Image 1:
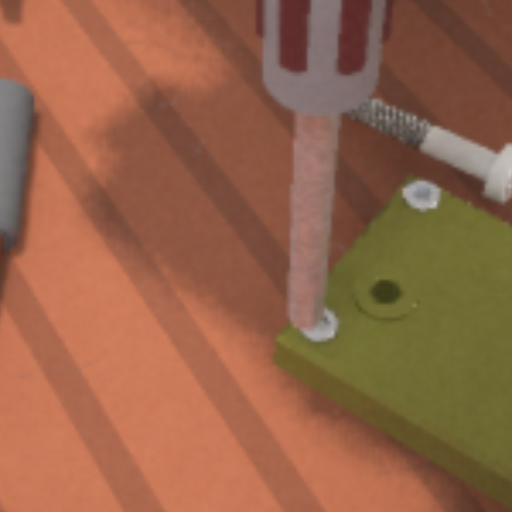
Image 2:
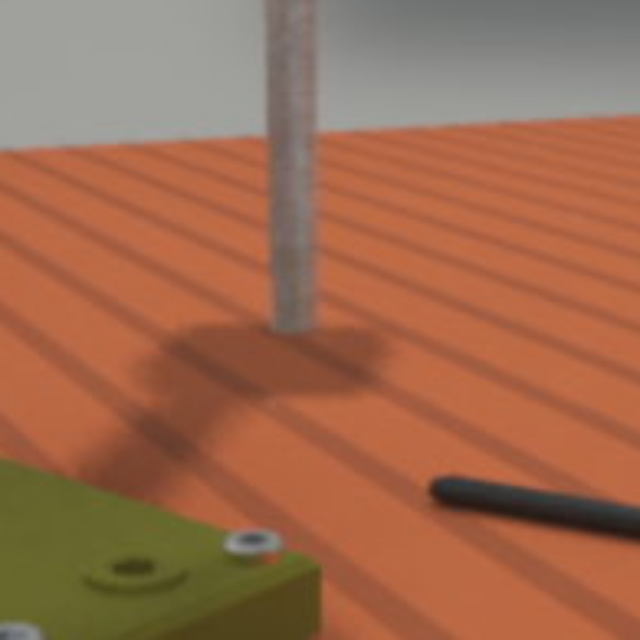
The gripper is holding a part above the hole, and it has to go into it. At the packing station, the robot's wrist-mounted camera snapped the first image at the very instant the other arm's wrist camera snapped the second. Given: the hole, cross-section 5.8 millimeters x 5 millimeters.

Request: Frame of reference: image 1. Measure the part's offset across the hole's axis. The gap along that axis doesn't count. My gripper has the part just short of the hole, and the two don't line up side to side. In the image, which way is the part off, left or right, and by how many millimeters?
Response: Left, 12.6 mm
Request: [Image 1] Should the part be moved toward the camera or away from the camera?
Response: away from the camera
